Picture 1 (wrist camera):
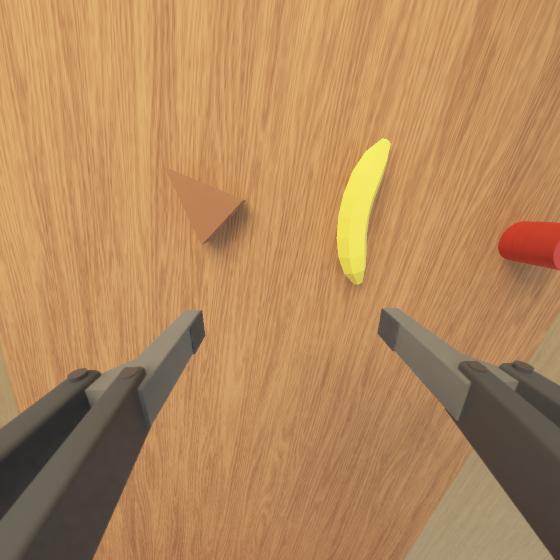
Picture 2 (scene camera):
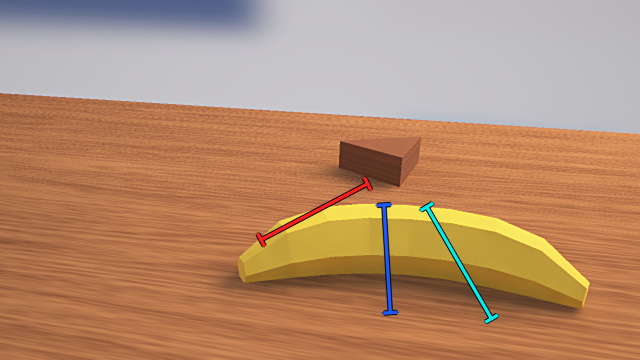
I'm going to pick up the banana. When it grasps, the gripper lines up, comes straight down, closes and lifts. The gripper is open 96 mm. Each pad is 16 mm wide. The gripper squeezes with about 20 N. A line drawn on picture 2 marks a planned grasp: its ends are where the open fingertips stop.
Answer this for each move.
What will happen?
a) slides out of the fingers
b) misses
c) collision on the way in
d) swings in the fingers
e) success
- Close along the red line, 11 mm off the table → c
